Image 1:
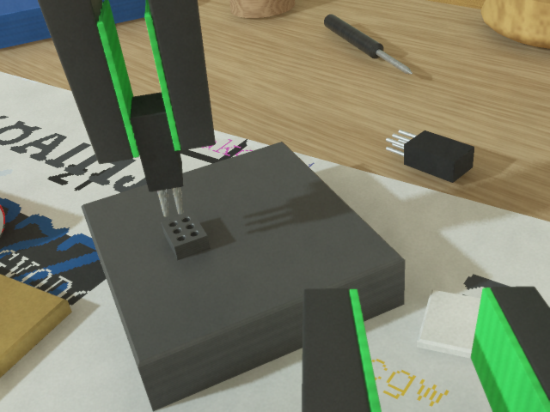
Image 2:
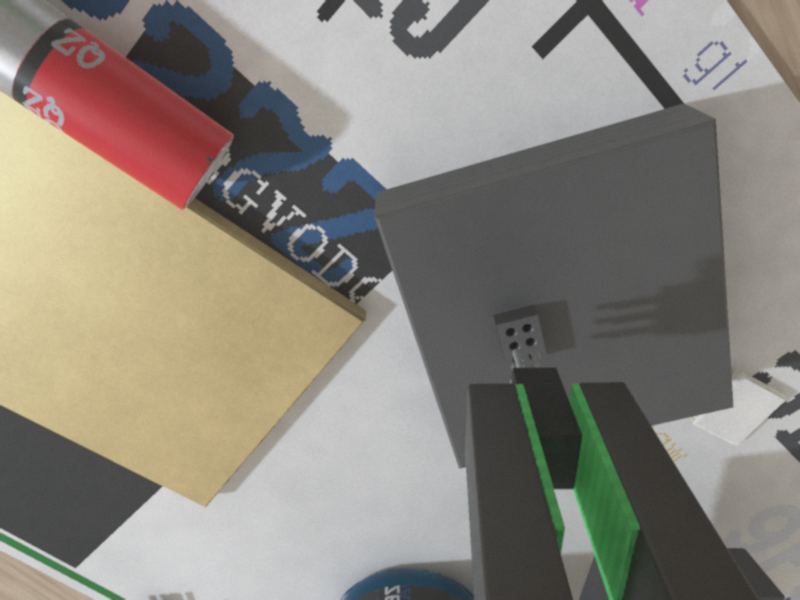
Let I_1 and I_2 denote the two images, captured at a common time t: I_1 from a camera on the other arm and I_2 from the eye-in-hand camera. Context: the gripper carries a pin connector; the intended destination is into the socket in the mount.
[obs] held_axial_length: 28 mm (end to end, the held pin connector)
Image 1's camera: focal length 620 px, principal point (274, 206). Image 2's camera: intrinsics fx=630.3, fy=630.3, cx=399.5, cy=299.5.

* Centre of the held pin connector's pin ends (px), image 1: (173, 205)
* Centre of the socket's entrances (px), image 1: (183, 228)
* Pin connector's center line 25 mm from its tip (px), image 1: (151, 115)
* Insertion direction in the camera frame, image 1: [0.10, 0.81, 0.57]
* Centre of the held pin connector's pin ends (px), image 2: (523, 366)
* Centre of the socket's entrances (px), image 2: (522, 344)
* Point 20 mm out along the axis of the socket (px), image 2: (541, 402)
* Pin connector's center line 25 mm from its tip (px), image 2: (549, 451)
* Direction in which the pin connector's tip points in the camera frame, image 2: [0.00, -0.47, 0.88]
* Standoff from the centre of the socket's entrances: 7.7 mm
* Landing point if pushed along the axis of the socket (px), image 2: (517, 346)
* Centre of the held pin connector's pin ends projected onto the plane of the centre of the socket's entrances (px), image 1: (179, 230)

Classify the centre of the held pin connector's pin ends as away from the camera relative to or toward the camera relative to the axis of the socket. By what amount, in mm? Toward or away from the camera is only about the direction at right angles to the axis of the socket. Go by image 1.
Toward, 0.3 mm

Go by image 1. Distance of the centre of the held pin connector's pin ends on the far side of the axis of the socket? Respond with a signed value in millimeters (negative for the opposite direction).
-0.3

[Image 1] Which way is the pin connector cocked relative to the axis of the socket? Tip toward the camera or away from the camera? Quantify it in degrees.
0.0 degrees

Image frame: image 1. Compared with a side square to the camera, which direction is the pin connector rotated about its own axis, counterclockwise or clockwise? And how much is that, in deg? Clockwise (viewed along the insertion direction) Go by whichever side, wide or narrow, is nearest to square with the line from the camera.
Clockwise, 6.6 degrees

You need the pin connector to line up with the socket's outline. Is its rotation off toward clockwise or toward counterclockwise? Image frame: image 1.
It's off toward clockwise.

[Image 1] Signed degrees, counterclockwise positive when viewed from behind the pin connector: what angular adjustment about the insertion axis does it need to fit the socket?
+15.8
